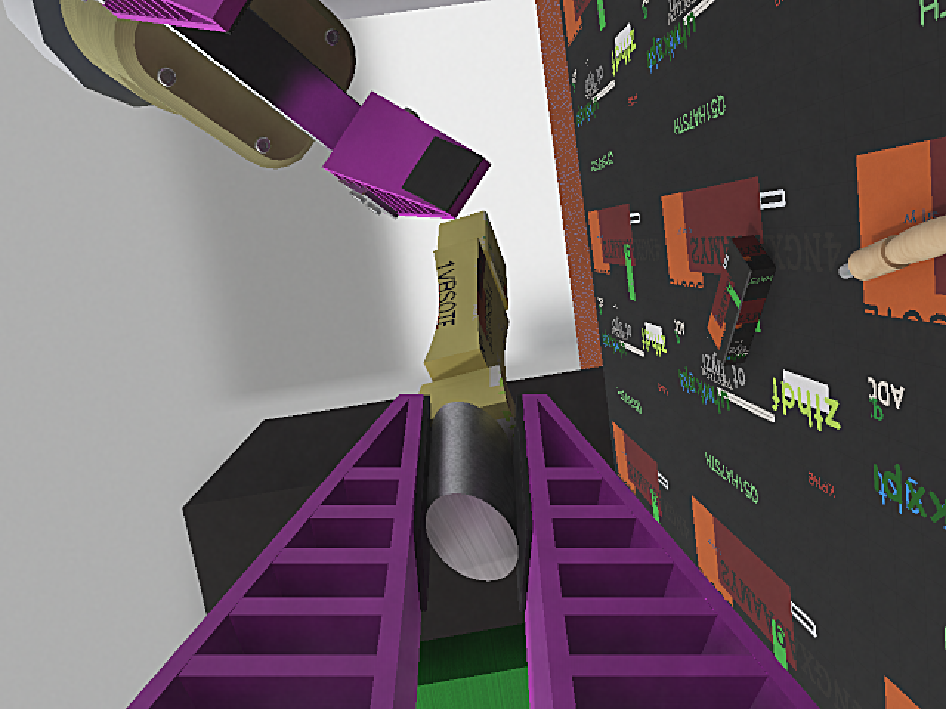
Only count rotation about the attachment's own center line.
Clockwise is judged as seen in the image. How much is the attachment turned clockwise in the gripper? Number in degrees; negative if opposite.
-18
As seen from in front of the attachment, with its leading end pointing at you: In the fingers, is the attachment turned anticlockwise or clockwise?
clockwise
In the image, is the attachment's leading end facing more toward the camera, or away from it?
away
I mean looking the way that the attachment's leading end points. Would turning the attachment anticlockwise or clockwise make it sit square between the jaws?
clockwise
